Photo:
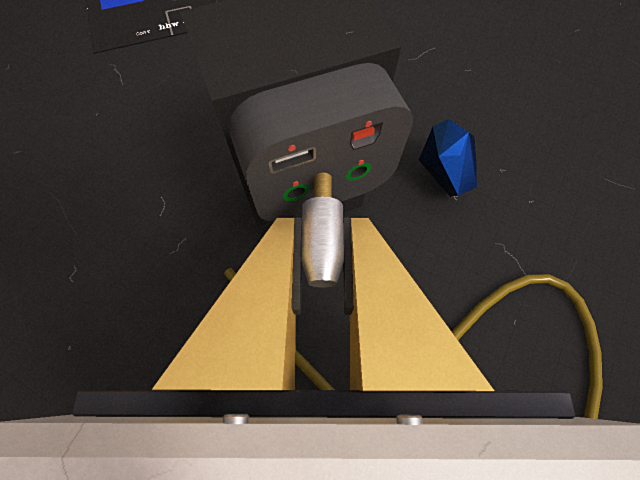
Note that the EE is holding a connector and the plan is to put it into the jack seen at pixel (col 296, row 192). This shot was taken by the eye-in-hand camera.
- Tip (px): (322, 175)
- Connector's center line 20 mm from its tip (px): (322, 234)
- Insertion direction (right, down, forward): [-0.37, -0.86, 0.35]
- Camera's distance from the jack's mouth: 12.0 cm
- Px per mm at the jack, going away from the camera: 1.5
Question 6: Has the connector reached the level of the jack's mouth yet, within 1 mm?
Yes
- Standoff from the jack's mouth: 0.9 mm
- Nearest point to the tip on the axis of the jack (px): (297, 195)
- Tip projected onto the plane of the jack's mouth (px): (321, 173)
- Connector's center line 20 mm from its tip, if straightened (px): (347, 229)
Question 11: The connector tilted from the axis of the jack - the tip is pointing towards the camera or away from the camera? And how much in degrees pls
4 degrees away
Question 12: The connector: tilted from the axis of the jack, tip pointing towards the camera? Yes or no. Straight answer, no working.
No
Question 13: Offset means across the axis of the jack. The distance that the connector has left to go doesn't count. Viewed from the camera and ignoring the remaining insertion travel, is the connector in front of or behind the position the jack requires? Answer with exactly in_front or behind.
in_front
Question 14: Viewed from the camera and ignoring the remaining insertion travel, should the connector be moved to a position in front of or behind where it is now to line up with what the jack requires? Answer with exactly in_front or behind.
behind
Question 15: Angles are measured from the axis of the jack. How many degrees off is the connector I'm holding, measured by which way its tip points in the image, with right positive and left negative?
21°
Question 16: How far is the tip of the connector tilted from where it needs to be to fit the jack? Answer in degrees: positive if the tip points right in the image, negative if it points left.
+21°
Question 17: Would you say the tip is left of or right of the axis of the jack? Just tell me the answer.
Right
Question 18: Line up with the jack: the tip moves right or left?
Left
